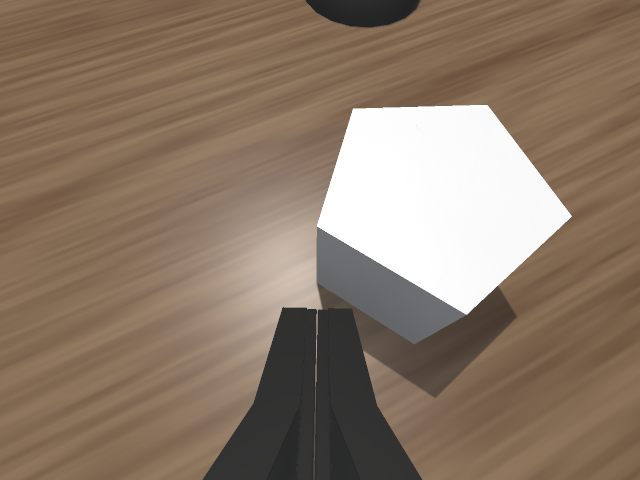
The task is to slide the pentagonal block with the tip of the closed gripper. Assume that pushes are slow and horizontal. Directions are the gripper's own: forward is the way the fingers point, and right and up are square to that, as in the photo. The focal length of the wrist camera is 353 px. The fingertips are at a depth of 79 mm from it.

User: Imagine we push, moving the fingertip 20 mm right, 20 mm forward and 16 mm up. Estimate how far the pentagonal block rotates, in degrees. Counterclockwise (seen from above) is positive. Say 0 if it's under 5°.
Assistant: 0

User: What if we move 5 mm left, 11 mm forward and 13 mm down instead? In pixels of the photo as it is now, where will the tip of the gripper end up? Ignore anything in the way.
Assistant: (296, 355)

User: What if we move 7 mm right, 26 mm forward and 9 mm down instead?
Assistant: (339, 308)

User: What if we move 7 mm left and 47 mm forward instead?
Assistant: (299, 249)
